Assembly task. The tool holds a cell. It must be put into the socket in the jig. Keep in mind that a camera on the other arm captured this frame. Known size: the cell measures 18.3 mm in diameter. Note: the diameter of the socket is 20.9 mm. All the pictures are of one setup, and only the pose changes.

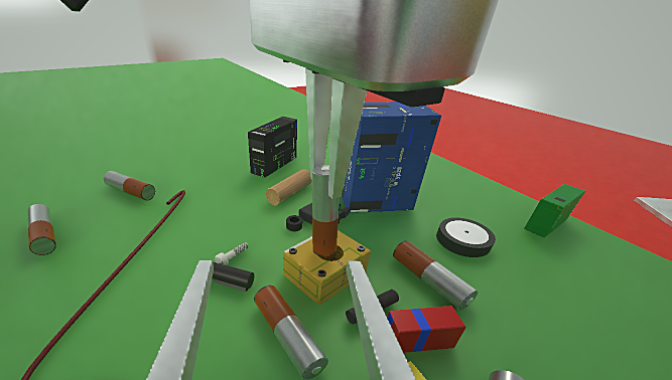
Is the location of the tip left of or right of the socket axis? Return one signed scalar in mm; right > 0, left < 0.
-4.2
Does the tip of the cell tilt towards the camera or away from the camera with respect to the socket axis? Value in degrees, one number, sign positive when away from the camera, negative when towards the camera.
-3
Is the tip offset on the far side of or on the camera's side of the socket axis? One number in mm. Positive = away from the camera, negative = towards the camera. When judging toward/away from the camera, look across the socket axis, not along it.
0.6

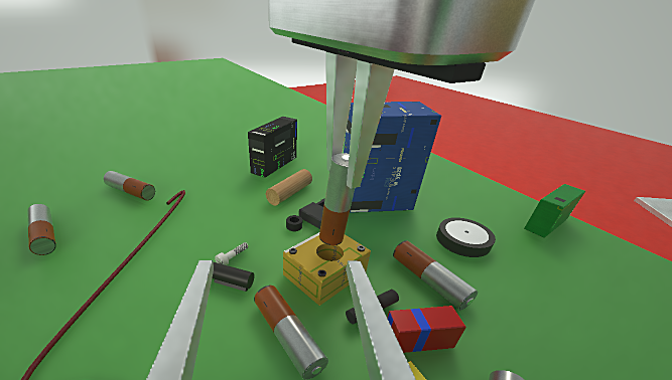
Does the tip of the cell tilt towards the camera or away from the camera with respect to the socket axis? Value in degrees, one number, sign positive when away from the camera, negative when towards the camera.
2
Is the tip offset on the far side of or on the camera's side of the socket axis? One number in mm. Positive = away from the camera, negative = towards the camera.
5.1

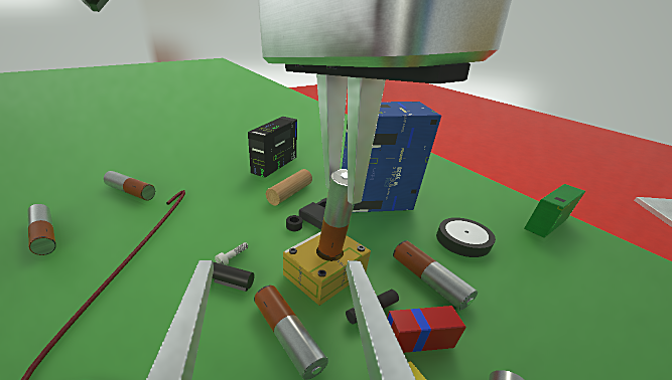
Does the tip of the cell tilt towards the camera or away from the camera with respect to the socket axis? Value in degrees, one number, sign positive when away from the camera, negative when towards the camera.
6
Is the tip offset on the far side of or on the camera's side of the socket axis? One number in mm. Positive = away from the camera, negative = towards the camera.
1.8

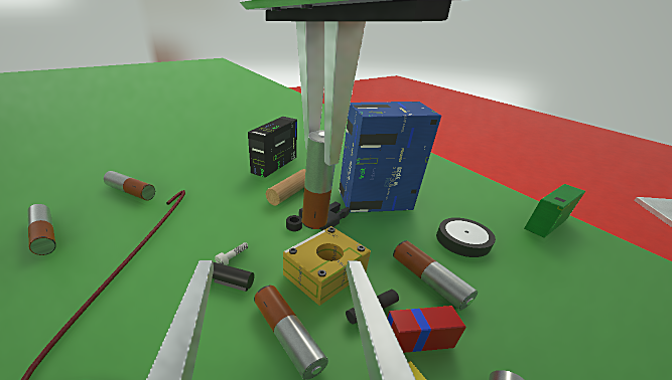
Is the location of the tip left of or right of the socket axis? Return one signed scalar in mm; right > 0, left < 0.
-13.6
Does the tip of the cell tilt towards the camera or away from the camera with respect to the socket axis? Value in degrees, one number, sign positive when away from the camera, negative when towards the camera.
3
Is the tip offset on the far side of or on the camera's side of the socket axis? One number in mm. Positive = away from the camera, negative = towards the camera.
3.0

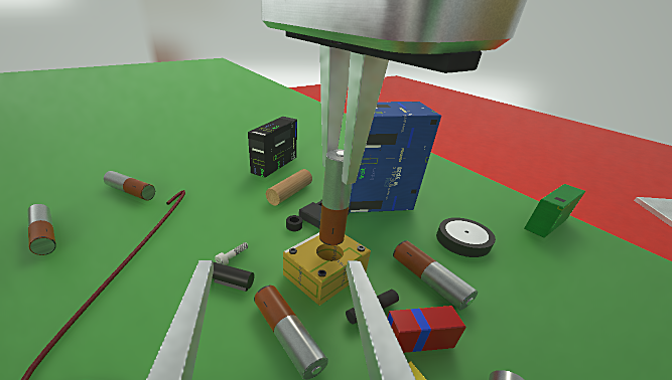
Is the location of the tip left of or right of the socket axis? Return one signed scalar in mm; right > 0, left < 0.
0.0
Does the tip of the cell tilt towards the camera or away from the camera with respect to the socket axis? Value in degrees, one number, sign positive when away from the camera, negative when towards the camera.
0
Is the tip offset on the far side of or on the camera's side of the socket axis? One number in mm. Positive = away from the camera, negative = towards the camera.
0.0

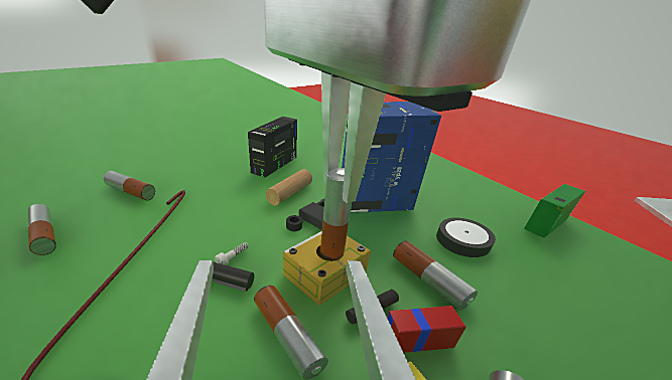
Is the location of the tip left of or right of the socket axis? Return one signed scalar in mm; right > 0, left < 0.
1.6
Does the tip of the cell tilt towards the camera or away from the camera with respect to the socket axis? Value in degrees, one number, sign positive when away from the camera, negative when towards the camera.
0
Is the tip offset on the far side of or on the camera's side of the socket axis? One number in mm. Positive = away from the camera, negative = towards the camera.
1.1

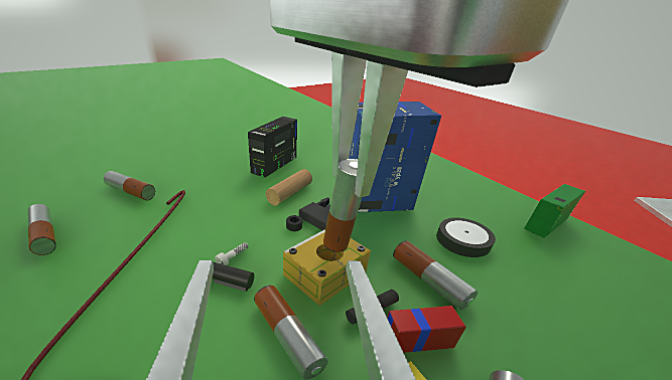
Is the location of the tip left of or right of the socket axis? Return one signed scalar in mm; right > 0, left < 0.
3.4
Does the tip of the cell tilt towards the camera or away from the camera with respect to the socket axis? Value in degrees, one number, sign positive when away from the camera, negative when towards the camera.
6
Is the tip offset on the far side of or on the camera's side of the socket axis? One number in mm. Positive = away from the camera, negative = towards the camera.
-3.6

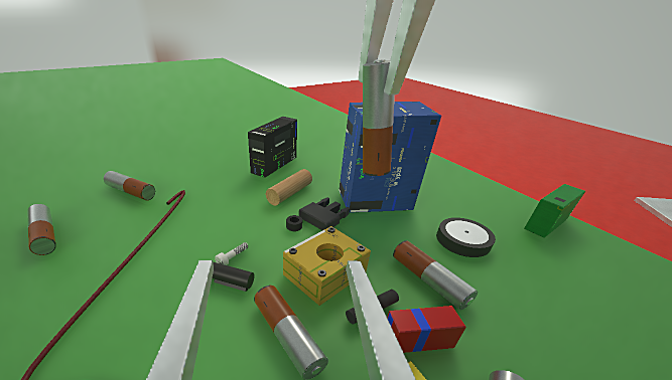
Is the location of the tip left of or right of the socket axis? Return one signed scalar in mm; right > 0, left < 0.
23.6
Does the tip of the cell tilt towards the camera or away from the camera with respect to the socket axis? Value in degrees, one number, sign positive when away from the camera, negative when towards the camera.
-4
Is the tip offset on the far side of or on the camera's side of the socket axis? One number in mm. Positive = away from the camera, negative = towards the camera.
18.0
